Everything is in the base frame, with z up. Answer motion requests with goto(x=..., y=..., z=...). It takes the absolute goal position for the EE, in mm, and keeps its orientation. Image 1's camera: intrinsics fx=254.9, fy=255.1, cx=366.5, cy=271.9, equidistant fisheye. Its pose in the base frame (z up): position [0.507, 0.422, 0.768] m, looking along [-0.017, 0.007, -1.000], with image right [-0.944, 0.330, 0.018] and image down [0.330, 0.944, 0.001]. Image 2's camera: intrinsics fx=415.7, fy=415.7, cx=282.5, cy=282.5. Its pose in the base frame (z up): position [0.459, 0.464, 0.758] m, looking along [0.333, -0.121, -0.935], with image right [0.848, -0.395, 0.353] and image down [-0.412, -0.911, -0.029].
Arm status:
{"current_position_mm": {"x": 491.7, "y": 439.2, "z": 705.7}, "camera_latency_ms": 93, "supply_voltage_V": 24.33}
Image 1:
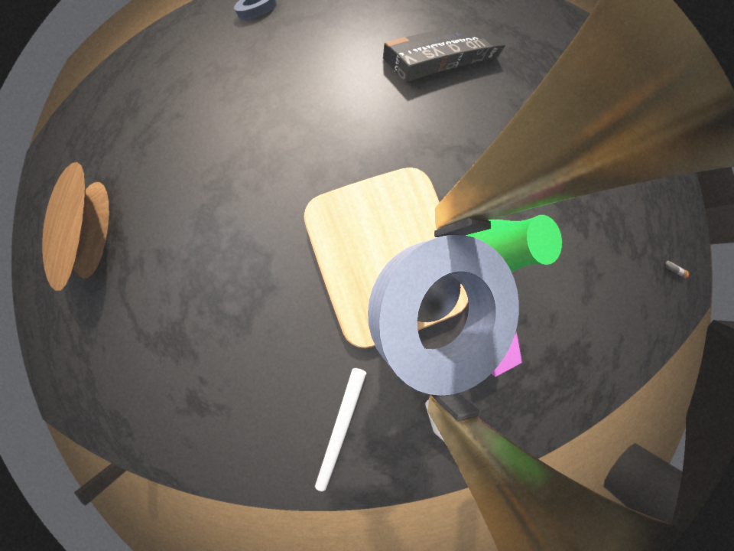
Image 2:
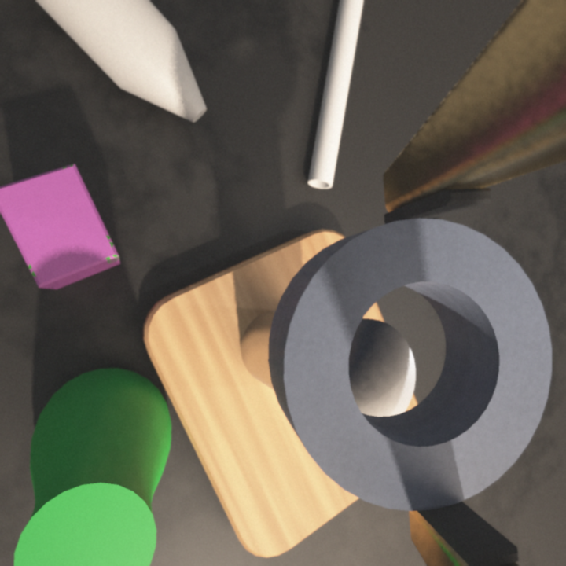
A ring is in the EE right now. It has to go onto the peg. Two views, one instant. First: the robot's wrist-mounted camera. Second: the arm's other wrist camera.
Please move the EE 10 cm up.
goto(x=491.7, y=439.2, z=805.7)
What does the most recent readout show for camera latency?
93 ms
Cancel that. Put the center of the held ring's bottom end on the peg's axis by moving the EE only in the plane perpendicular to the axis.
goto(x=490.1, y=433.2, z=705.7)
